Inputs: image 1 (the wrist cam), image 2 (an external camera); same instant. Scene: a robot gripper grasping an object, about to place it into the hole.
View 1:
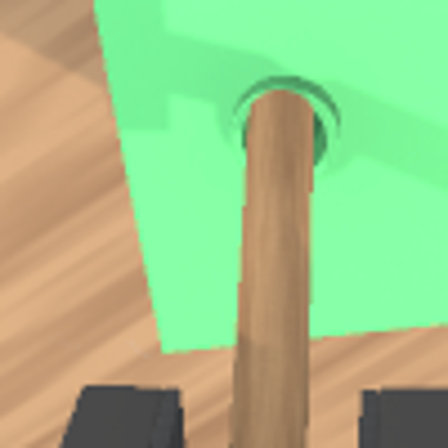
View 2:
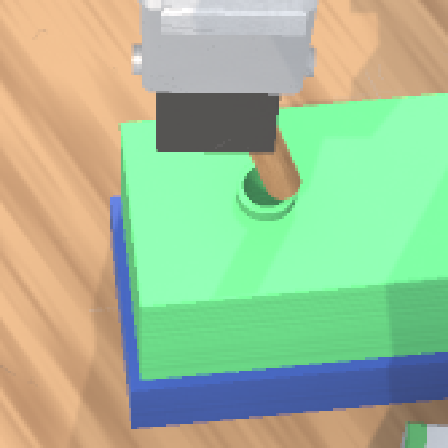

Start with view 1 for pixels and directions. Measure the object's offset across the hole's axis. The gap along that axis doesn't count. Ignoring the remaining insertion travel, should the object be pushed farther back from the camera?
Yes.

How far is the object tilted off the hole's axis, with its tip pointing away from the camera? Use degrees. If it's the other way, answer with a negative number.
-13

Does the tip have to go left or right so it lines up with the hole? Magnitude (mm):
Right, 1 mm
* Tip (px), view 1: (281, 116)
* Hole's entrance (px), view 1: (284, 139)
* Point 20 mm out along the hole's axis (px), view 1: (269, 221)
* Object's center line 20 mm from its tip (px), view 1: (276, 236)
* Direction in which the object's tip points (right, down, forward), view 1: [-0.04, -0.64, 0.77]
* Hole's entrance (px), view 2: (267, 185)
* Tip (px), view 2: (283, 182)
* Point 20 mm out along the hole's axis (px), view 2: (271, 137)
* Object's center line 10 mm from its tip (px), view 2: (273, 161)
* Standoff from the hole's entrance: 1 mm
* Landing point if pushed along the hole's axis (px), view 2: (283, 185)
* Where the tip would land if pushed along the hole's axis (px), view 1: (282, 112)

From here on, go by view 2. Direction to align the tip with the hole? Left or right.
Left

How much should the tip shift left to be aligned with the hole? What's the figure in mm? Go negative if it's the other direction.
3

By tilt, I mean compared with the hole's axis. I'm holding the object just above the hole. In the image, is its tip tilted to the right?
Yes

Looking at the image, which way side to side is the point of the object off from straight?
Right
